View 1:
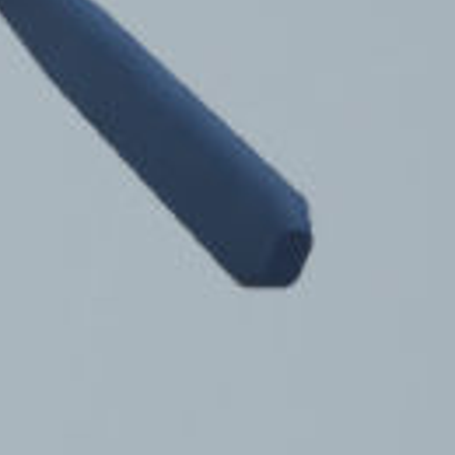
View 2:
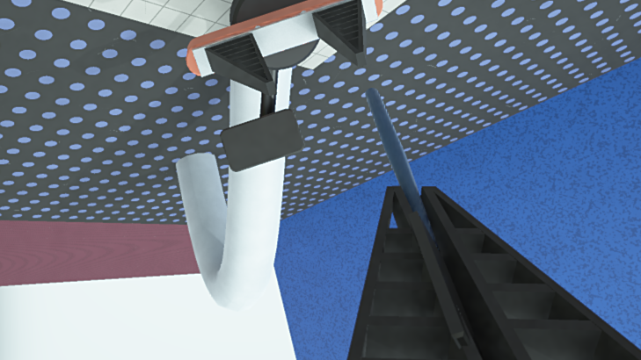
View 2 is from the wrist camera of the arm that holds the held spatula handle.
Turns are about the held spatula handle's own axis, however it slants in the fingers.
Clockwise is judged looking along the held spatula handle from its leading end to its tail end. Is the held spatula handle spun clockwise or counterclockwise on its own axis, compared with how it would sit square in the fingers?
Clockwise
